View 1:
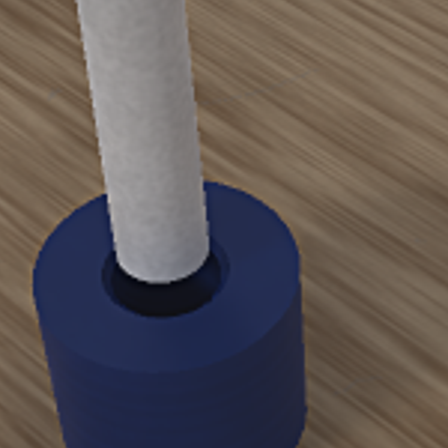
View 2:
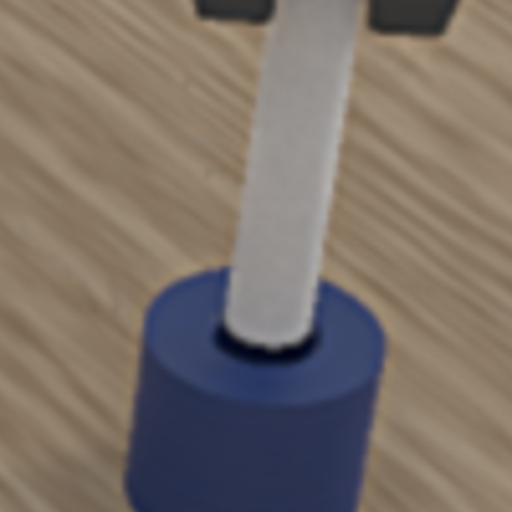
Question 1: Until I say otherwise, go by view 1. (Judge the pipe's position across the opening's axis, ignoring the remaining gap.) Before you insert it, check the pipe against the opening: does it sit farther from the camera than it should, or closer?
Farther
